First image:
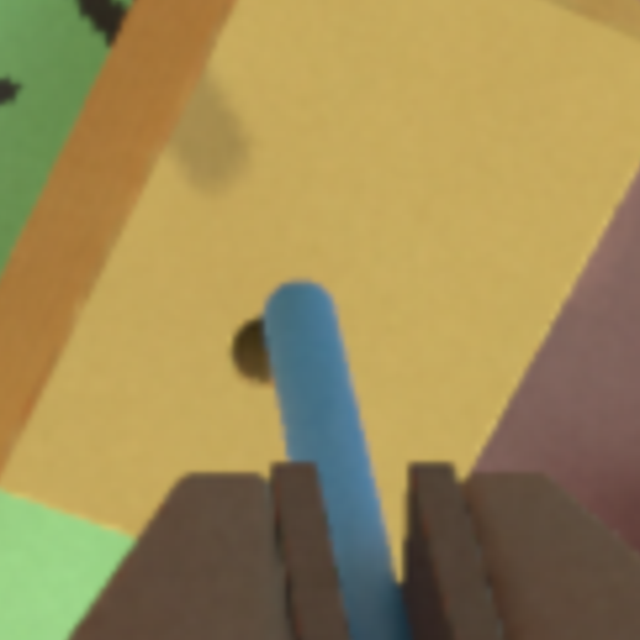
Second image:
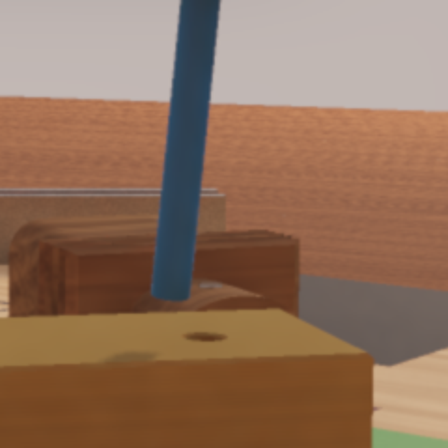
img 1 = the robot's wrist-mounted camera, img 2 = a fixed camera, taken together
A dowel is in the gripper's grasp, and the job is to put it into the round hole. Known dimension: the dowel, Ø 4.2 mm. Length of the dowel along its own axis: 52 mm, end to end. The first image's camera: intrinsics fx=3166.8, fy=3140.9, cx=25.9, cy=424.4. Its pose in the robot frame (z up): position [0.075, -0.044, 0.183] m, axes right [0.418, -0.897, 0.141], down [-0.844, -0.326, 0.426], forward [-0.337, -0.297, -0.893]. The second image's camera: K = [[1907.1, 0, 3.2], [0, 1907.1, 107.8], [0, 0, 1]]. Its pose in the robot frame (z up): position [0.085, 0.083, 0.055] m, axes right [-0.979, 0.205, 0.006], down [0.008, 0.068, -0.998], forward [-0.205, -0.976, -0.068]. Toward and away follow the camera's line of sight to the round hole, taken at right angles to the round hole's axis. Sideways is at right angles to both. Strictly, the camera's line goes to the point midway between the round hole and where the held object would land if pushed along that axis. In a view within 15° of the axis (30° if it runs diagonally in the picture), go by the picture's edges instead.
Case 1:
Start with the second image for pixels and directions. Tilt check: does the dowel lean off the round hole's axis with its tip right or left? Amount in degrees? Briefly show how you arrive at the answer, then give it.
Tip at (170, 295)
30 mm back along its center line: (198, 15)
If it were straight, that would be at (173, 12)
The difference has a component of 25.3 px right
At about 9.66 px/mm, that's 25.3 / 9.66 = 2.6 mm
Its rear end leans asin(2.6 / 30) = 5° that way, so its tip points left
Final answer: Left, 5°
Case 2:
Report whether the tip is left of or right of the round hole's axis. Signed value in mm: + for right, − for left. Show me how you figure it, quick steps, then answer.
Tip at (170, 295), round hole at (204, 336)
Gap along the axis ≈ 4.8 mm
Pushed straight in, it lands at (169, 340)
Its miss has a component of 34.7 px left
Scale that way ≈ 9.42 px/mm
Offset = 34.7 / 9.42 = 3.7 mm
Final answer: -3.7
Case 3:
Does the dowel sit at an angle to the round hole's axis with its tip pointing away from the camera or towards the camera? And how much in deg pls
Away, 6°
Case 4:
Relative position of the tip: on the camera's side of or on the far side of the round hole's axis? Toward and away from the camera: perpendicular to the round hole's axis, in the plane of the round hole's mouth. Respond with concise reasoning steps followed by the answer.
The second image: tip at (170, 295), round hole at (204, 336)
The first image: tip at (299, 313), round hole at (268, 350)
Let g be the gap along the axis, d the offset away from the second image's camera, and s the offset to the right in the second image
s ≈ -3.7 mm
In the second image it looks 4.3 mm out along the axis: 0.98 g + 0.18 d = 4.3
In the first image it looks -1.1 mm out along the axis: 0.46 g + 0.83 d + 0.32 s = -1.1
Solving: g = 4.9 mm, d = -2.6 mm
Final answer: Camera's side
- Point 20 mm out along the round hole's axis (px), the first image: (346, 500)
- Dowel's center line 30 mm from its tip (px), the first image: (347, 552)
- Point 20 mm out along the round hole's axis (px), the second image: (206, 151)
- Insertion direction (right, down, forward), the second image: [-0.01, 1.00, 0.07]
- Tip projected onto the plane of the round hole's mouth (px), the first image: (281, 280)
